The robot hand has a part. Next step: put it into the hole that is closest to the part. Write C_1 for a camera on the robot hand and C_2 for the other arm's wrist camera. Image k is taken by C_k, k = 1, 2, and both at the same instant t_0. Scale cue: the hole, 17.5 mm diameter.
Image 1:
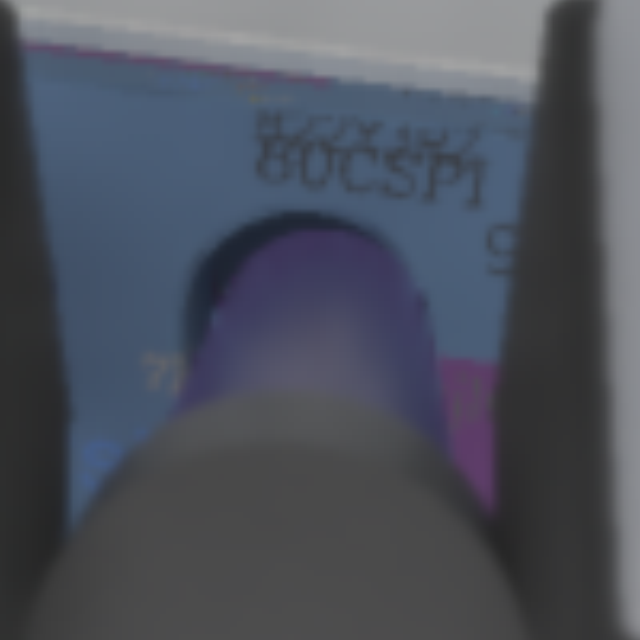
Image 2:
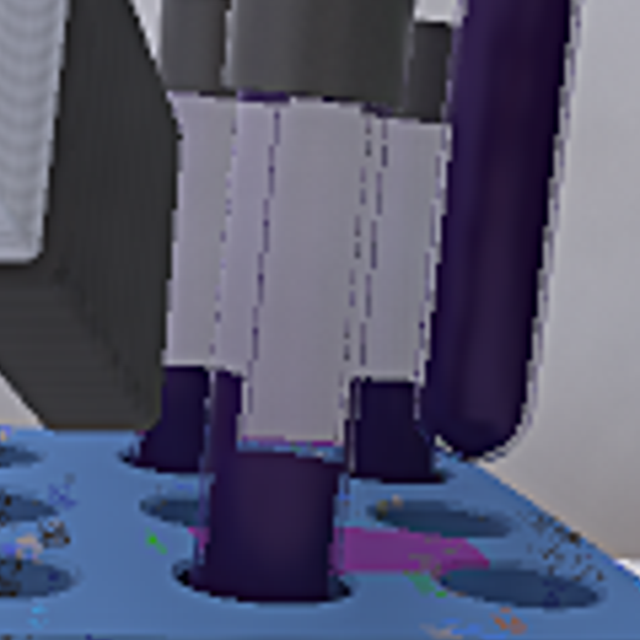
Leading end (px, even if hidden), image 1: (324, 327)
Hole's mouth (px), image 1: (300, 333)
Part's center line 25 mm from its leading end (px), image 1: (318, 373)
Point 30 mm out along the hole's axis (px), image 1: (289, 389)
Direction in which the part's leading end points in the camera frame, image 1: [0.03, -0.26, 0.97]
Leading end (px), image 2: (467, 461)
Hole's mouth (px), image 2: (443, 518)
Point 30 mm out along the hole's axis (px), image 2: (471, 276)
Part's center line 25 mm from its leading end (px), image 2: (490, 257)
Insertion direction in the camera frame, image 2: [-0.11, 0.99, 0.11]
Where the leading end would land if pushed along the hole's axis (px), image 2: (460, 522)
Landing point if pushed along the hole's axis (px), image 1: (326, 315)
